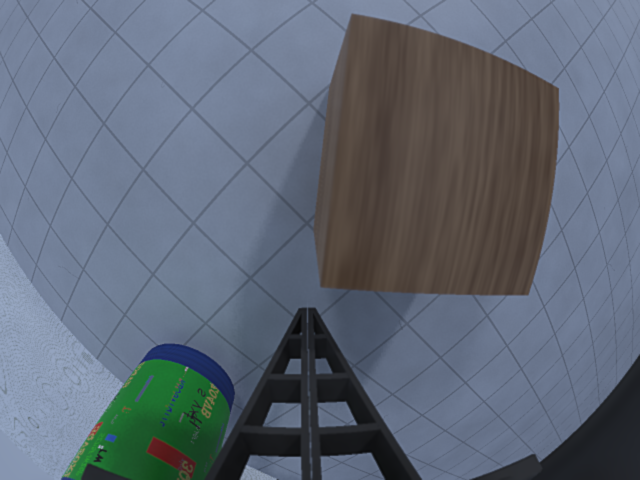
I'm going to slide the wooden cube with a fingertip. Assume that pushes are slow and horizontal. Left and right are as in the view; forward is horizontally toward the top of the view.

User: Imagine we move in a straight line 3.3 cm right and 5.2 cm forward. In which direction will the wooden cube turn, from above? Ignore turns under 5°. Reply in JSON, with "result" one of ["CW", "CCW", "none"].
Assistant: {"result": "none"}
